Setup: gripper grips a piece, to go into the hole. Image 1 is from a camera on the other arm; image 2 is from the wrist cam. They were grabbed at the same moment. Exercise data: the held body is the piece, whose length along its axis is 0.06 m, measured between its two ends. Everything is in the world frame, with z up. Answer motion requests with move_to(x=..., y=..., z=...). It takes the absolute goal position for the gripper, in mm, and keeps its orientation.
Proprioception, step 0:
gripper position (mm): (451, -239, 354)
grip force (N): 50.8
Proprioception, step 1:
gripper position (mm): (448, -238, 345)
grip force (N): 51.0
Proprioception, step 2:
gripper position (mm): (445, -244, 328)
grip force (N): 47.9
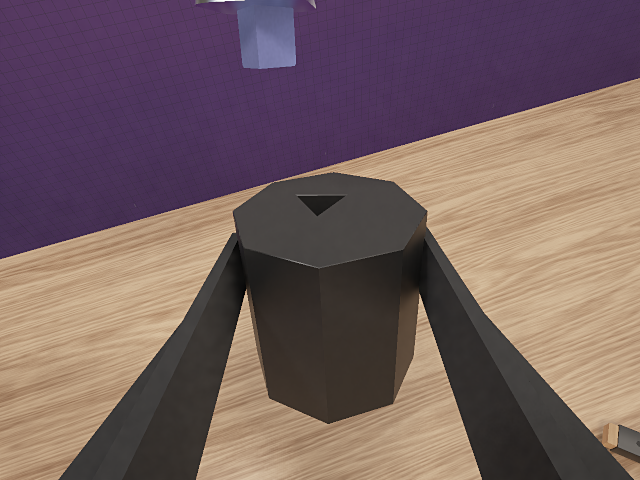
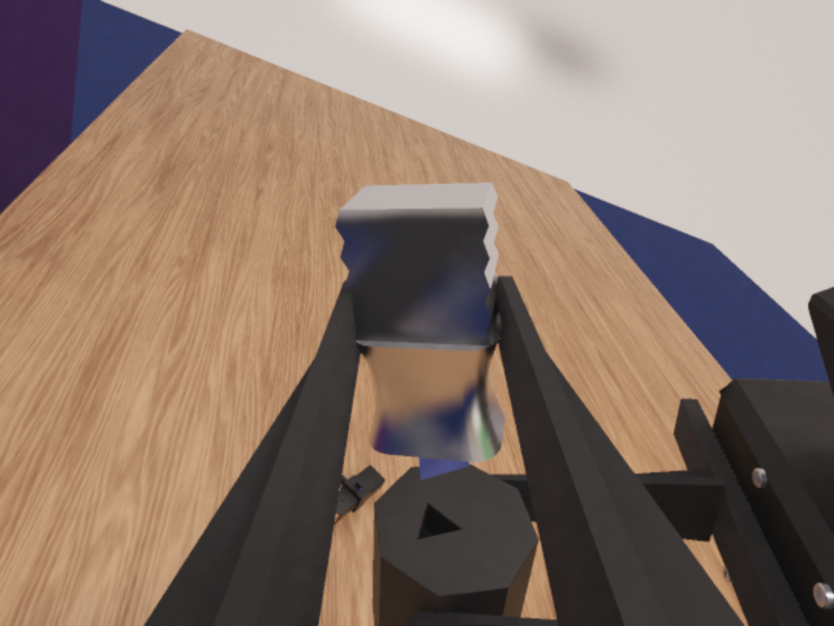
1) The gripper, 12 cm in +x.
move_to(x=565, y=-244, z=328)
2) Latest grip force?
47.9 N
